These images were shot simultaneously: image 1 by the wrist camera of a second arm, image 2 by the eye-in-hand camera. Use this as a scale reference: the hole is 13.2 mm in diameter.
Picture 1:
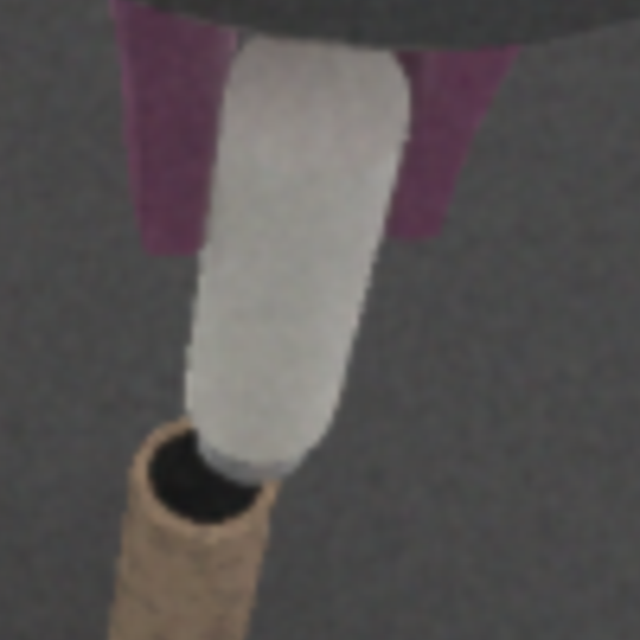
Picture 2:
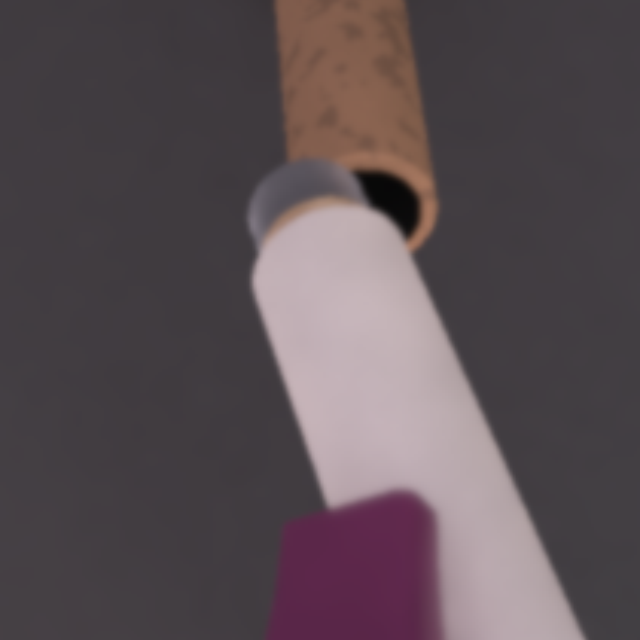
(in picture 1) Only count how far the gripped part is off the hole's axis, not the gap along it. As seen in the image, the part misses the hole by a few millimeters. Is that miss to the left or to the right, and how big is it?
To the right, 4.4 mm

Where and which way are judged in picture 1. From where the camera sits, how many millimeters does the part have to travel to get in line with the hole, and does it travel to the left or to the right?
4.4 mm, to the left

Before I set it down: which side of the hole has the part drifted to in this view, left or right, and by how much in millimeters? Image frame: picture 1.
Right, 4.4 millimeters

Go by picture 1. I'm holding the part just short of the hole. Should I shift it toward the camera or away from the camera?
I should shift it toward the camera.

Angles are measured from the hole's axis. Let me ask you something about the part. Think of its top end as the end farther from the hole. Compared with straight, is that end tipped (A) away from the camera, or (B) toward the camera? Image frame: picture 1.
B

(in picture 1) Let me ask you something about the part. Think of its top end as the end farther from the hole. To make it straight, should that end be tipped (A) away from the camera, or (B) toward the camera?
A

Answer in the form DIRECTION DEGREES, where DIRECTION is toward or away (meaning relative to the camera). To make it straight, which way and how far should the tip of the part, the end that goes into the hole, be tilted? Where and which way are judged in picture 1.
toward 12
